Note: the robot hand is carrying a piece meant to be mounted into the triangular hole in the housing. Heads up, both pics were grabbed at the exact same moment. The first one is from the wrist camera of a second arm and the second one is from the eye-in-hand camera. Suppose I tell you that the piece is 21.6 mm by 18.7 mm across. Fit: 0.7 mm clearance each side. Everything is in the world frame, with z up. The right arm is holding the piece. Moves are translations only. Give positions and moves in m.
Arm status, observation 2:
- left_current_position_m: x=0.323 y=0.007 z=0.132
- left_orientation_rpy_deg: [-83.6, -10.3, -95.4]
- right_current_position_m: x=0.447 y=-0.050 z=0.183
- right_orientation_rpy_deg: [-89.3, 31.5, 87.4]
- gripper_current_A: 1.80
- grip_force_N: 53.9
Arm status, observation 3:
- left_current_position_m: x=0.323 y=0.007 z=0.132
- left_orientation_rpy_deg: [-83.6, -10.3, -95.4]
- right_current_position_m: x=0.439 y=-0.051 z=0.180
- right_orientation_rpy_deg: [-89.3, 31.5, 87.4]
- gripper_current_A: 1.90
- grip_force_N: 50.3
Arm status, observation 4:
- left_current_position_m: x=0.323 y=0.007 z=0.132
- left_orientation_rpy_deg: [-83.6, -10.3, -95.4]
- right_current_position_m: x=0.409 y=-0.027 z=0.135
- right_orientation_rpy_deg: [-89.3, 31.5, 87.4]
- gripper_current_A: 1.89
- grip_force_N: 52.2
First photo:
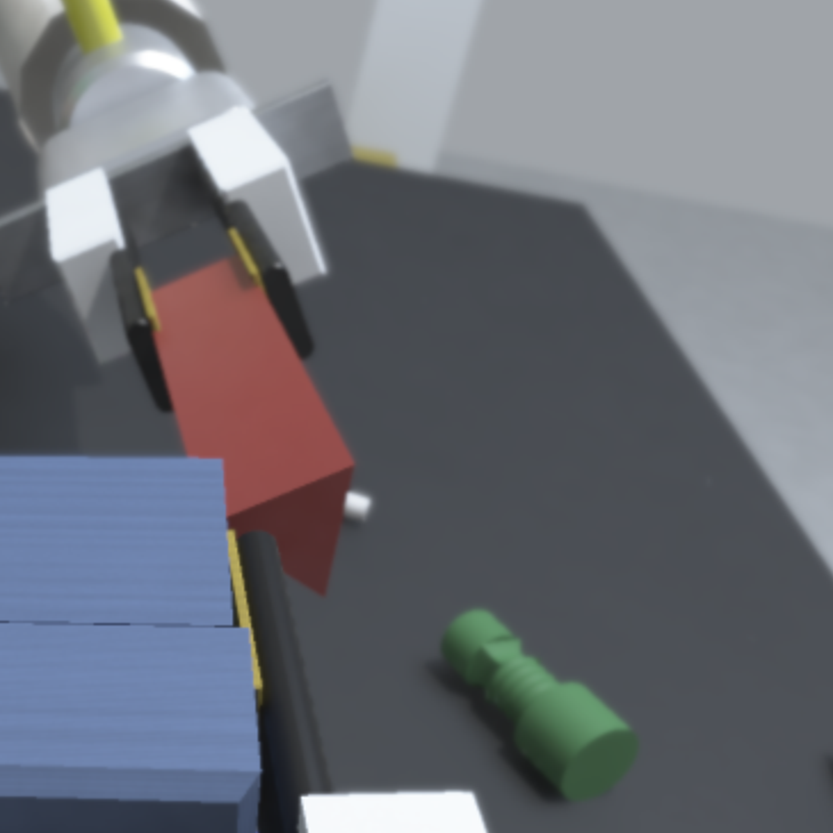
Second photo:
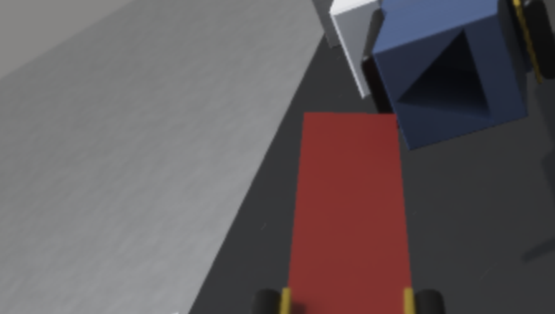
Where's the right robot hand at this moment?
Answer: x=0.409 y=-0.027 z=0.135
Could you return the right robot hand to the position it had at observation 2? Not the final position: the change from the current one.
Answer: x=0.038 y=-0.023 z=0.048
